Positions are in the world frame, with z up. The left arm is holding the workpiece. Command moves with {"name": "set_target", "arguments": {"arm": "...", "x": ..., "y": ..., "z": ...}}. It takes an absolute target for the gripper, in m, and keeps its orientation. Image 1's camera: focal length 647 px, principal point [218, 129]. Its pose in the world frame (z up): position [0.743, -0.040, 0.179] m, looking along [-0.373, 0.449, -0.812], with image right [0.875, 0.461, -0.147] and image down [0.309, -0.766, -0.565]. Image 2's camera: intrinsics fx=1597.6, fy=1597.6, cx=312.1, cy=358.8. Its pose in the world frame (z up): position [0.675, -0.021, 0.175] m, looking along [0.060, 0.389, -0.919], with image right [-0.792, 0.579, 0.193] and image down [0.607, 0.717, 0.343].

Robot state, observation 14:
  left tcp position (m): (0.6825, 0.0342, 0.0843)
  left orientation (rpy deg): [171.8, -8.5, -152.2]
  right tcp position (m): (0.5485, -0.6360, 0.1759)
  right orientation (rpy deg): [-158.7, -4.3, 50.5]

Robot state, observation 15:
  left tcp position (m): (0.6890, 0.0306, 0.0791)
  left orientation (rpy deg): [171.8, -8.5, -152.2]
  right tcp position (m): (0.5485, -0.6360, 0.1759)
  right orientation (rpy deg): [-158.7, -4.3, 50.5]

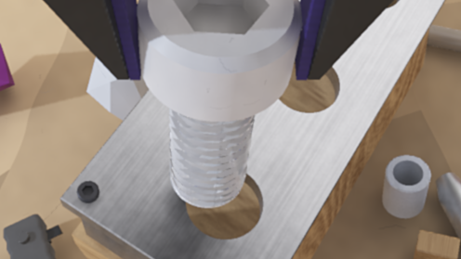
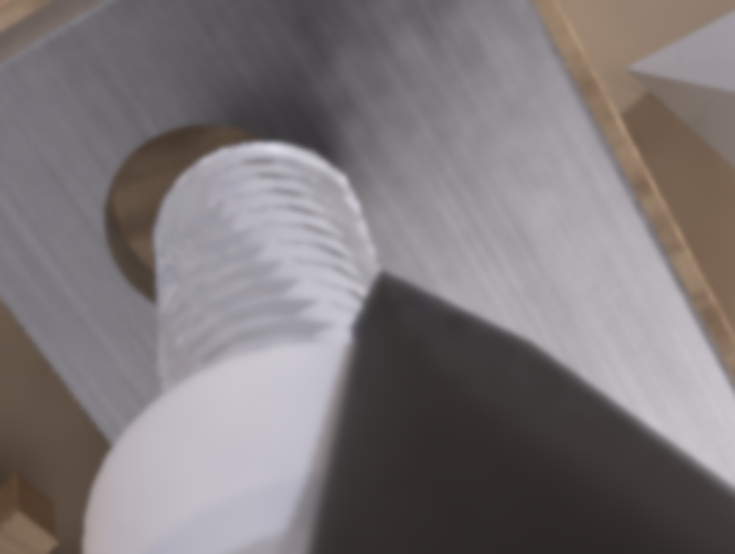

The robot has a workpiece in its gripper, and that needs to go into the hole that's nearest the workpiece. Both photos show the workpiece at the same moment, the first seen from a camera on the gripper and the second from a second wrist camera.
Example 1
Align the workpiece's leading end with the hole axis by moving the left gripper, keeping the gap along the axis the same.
{"name": "set_target", "arguments": {"arm": "left", "x": 0.6952, "y": 0.0301, "z": 0.0773}}
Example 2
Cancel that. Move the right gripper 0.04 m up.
{"name": "set_target", "arguments": {"arm": "right", "x": 0.5485, "y": -0.6360, "z": 0.2159}}
